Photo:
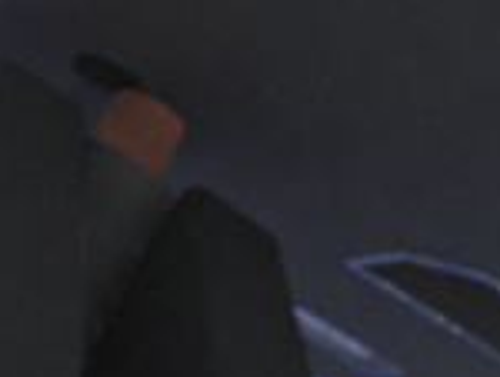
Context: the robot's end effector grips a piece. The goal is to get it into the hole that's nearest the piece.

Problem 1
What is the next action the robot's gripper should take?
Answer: Swing the piece's rear end 3 degrees to the right and 2 degrees toward the viewer, pivoting on its leading end. Move the piece 3.9 mm to the left and 1.4 mm away from the viewer. Then guide it straight in.
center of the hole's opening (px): [108, 77]
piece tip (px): [150, 110]
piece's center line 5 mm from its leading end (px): [118, 169]
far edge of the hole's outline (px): [102, 91]
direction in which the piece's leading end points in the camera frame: [0.48, -0.77, 0.41]
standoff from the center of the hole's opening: 1.4 mm
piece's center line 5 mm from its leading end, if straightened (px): [122, 170]
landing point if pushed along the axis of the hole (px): [158, 94]
